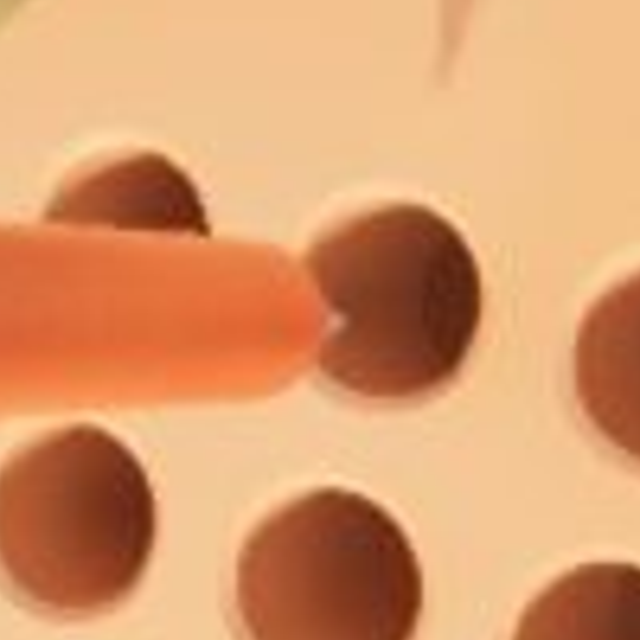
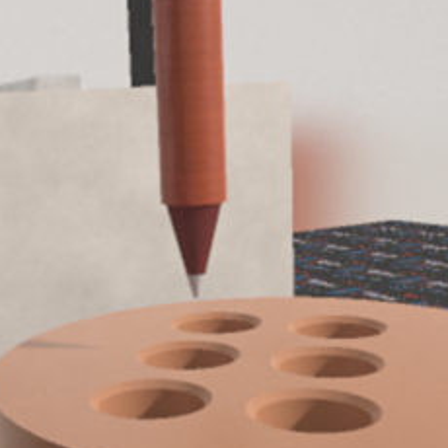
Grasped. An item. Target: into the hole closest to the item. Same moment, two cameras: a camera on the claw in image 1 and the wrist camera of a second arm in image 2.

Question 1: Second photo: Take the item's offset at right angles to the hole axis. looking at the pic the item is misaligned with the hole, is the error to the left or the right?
to the right
